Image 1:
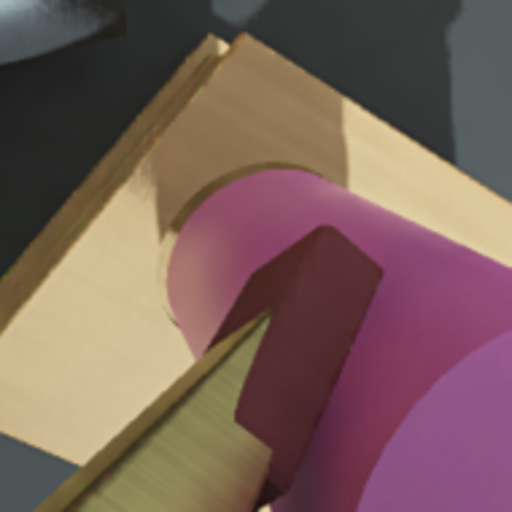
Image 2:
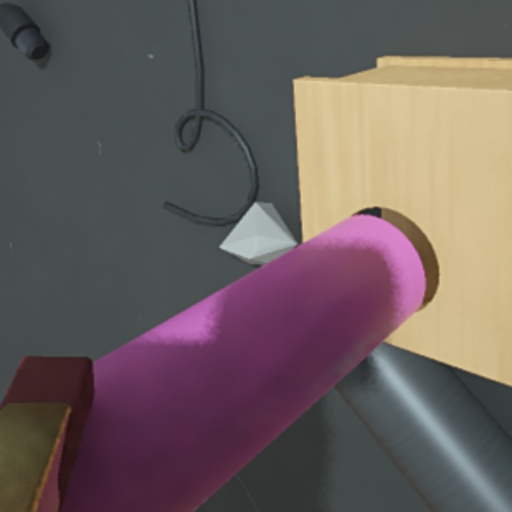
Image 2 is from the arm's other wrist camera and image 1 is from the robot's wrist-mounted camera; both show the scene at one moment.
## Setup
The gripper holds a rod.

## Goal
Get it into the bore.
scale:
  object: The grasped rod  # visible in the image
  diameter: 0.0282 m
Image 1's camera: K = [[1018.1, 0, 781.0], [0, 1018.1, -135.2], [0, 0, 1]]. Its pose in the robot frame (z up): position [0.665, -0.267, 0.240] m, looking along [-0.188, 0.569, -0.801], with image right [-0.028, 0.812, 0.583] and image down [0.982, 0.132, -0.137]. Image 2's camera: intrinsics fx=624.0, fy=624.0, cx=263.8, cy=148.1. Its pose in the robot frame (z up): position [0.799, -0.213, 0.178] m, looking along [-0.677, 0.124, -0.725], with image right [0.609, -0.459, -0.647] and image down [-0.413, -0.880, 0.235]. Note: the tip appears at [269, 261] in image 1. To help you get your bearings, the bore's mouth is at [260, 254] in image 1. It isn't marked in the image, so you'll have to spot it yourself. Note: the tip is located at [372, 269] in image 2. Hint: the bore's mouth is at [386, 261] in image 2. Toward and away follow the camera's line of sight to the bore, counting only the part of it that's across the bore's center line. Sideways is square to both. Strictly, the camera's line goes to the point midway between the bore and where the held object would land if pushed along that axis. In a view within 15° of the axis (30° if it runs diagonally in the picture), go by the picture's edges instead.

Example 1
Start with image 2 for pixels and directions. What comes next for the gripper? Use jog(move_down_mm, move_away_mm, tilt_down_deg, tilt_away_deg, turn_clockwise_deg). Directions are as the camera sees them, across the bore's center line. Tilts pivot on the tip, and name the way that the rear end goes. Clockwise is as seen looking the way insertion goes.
jog(0.3, 0.2, 0, 0, 0)
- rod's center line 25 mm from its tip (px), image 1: [302, 292]
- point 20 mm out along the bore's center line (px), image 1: [284, 277]
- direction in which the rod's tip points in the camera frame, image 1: [-0.58, 0.14, 0.80]
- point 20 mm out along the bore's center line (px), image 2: [342, 292]
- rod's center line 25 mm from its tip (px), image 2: [312, 312]
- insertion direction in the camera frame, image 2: [0.65, -0.24, 0.73]
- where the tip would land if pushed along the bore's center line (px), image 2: [386, 259]
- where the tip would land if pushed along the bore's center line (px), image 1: [262, 254]
